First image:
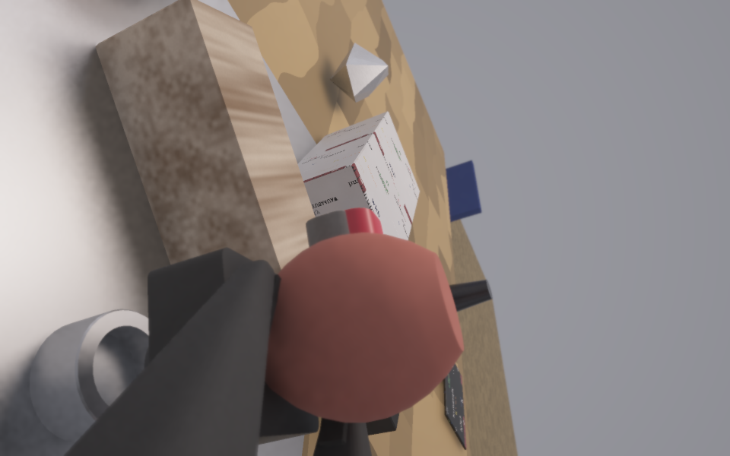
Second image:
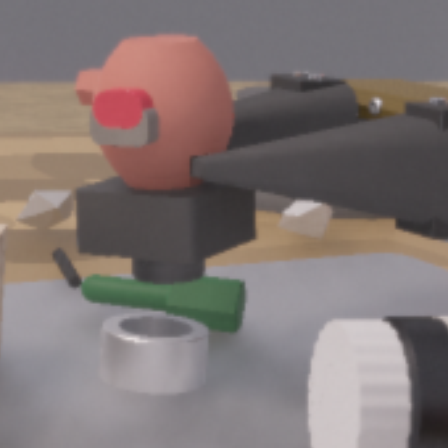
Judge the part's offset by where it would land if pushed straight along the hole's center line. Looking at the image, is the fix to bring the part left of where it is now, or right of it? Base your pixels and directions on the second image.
The fix is to bring it left.

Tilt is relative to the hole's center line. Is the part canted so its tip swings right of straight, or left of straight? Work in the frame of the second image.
Right

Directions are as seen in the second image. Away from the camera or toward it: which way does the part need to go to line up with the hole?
toward

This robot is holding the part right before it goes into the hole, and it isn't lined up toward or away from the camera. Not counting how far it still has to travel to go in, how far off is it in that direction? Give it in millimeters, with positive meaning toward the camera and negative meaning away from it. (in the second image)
-2.8 mm
